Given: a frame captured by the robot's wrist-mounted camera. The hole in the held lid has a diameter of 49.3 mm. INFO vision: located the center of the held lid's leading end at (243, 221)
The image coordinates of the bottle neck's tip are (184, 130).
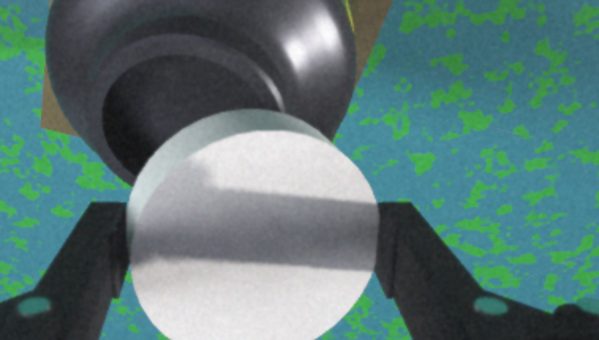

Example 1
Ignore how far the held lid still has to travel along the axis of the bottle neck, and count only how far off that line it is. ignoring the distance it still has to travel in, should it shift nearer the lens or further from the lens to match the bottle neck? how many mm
nearer the lens, 13.6 mm
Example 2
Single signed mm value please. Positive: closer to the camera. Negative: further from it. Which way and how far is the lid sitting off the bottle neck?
-13.6
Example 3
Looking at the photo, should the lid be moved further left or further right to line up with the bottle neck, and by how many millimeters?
Further left, 16.8 mm
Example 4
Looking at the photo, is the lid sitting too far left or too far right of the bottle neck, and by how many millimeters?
Too far right, 16.8 mm
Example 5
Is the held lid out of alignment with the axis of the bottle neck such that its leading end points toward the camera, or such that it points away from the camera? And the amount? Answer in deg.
Away, 19.0 degrees
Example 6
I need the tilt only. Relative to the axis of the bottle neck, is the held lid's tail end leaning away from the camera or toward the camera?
Toward
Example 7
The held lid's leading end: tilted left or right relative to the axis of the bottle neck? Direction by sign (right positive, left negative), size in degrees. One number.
-14.2
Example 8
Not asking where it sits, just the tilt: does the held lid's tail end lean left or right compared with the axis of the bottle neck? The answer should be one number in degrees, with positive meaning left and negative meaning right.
-14.2
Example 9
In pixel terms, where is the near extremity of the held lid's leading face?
(254, 108)
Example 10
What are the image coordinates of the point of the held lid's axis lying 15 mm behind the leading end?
(259, 252)
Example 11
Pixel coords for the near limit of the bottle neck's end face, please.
(196, 42)
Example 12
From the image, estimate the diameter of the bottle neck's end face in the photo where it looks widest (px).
198 px
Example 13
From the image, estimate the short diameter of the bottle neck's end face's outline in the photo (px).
161 px
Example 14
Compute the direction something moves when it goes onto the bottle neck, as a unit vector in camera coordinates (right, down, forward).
[0.09, -0.61, 0.78]
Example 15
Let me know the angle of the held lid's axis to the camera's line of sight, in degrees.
28.9 degrees
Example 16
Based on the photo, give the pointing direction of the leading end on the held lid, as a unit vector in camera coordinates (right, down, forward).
[-0.20, -0.36, 0.91]
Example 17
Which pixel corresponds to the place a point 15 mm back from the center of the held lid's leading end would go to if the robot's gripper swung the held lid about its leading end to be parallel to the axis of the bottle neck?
(238, 269)
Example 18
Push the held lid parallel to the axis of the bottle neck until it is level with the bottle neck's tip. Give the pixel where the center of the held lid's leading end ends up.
(246, 187)
